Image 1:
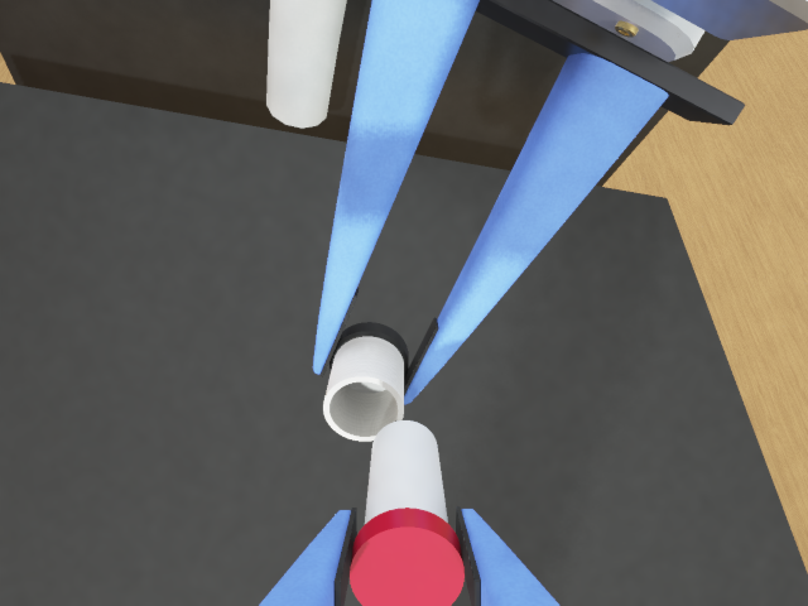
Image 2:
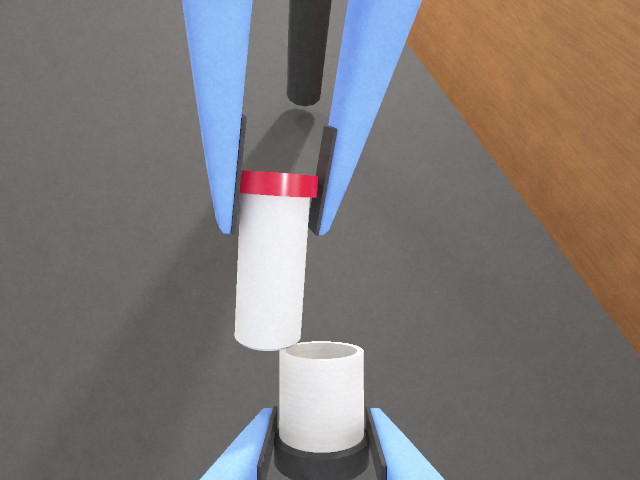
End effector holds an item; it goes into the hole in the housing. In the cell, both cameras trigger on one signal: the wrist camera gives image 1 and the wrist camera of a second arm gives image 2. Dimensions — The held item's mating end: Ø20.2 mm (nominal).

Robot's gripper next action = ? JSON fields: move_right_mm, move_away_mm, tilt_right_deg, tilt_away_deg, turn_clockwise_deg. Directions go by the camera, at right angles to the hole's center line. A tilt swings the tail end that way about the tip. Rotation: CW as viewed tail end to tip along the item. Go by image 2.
{"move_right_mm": 16.1, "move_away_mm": -8.2, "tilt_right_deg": -3, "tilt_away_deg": 11, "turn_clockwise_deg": 0}
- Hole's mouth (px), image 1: (363, 410)
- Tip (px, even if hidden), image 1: (404, 448)
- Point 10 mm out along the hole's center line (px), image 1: (361, 432)
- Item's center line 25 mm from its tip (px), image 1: (405, 499)
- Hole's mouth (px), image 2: (321, 350)
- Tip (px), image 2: (267, 338)
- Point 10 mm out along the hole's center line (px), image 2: (321, 315)
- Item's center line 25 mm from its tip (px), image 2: (272, 259)
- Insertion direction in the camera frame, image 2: [0.00, 1.00, -0.05]
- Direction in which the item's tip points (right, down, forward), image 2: [-0.07, 0.99, 0.14]
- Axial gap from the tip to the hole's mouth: 1.9 mm
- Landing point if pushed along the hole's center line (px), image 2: (267, 344)
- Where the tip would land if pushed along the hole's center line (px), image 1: (404, 444)
